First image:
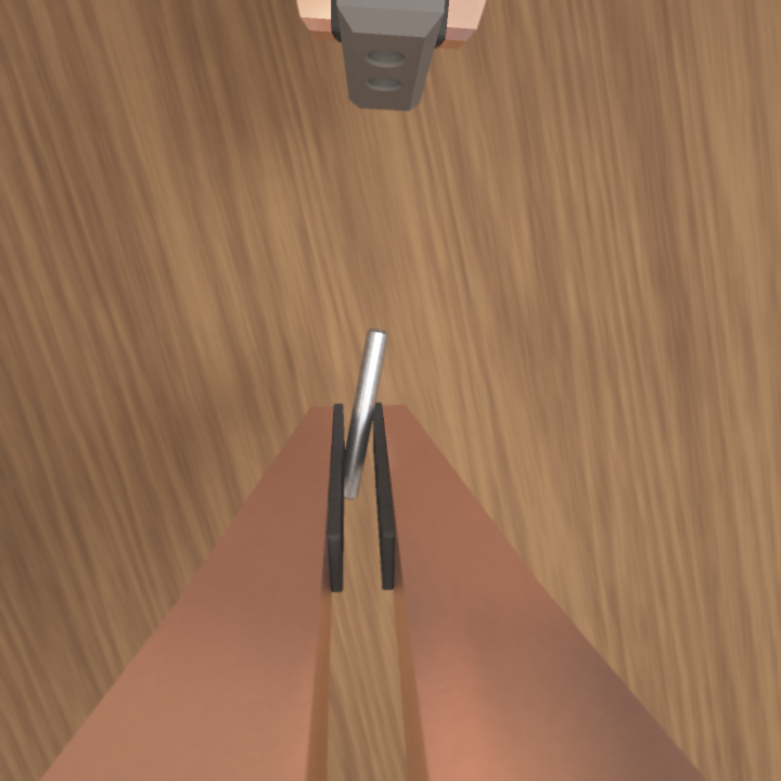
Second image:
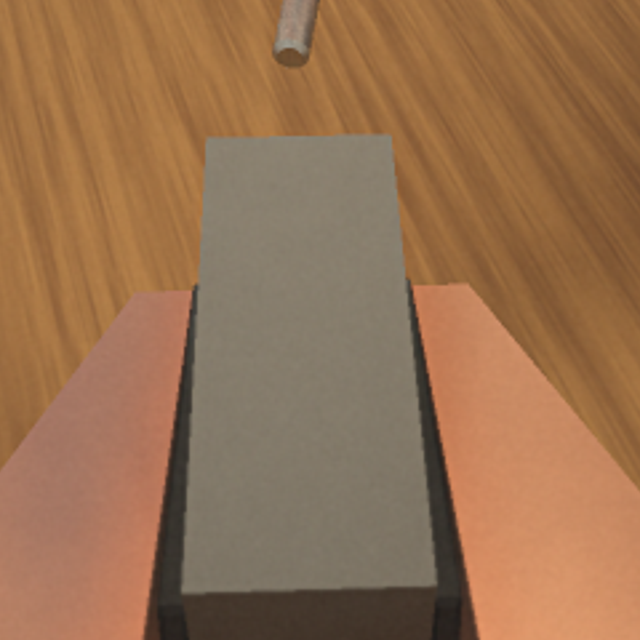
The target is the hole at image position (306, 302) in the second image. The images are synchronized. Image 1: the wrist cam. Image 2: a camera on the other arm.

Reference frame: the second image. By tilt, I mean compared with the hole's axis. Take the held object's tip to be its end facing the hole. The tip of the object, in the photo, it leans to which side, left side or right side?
left
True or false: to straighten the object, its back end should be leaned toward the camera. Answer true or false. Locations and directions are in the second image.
false
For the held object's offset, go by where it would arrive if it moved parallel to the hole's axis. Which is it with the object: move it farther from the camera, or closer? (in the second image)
Move it closer to the camera, 4.3 mm.
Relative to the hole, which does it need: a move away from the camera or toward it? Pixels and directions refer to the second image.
toward
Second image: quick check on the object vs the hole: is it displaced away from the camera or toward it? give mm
away from the camera, 4.3 mm
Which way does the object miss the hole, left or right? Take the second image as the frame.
left
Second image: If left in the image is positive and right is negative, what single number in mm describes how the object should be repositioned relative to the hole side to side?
-1.2 mm
